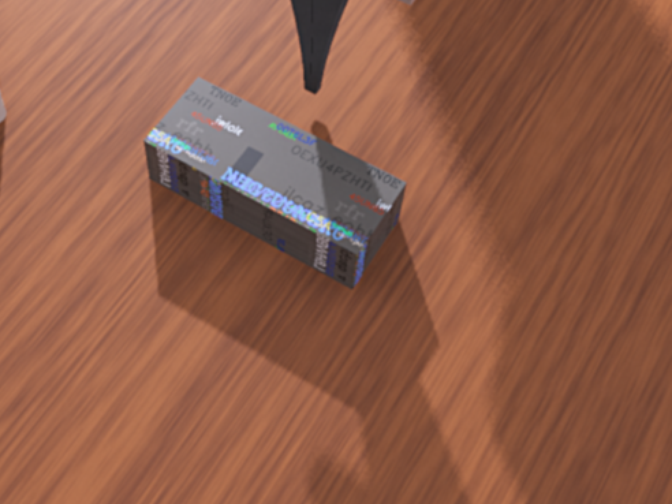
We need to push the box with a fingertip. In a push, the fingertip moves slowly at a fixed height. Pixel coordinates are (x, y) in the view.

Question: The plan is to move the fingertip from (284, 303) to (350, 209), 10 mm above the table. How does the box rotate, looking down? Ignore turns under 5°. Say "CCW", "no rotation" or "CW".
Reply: CCW
